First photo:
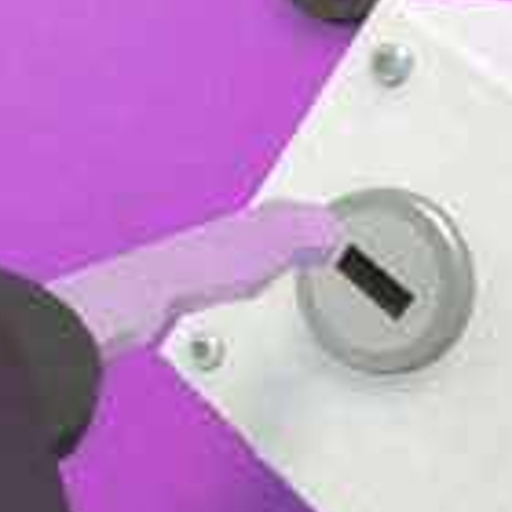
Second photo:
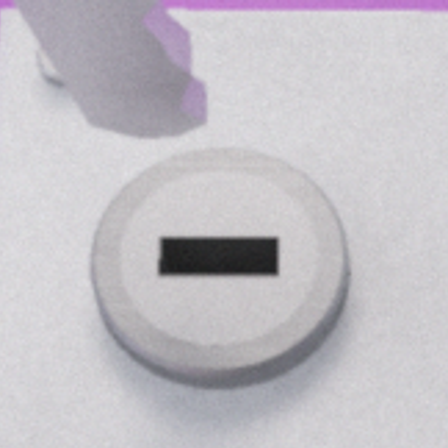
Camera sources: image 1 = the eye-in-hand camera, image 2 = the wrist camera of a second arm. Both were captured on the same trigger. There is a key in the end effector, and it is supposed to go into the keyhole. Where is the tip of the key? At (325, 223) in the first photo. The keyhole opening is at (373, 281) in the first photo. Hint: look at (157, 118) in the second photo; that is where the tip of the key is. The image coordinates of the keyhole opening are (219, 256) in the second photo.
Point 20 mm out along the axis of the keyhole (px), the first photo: (253, 297)
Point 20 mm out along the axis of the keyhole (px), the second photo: (184, 85)
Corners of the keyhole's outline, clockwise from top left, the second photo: (159, 236), (279, 236), (279, 277), (157, 277)

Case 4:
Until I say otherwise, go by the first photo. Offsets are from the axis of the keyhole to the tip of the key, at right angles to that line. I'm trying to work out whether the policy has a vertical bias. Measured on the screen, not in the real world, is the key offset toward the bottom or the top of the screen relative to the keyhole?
Top

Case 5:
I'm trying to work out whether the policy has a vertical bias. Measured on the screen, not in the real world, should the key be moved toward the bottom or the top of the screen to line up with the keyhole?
Bottom
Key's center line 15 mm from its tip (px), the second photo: (119, 41)

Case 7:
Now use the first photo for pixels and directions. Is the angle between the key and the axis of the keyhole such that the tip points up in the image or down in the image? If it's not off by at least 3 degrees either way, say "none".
Up

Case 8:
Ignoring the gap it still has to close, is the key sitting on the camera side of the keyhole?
Yes

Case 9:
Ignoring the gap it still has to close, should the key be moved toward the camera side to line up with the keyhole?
No

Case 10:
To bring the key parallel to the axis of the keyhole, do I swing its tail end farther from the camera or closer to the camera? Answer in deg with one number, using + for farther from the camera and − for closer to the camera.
-13

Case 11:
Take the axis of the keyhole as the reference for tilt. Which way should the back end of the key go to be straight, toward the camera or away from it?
Toward the camera, by 13°.
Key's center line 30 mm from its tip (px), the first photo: (78, 321)
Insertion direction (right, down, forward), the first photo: [0.75, -0.04, 0.66]
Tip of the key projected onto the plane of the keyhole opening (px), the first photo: (377, 219)
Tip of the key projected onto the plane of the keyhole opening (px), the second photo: (174, 192)

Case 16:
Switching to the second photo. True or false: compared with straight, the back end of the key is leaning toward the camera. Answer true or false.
true

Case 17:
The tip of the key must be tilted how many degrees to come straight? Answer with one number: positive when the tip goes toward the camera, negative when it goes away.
+17°
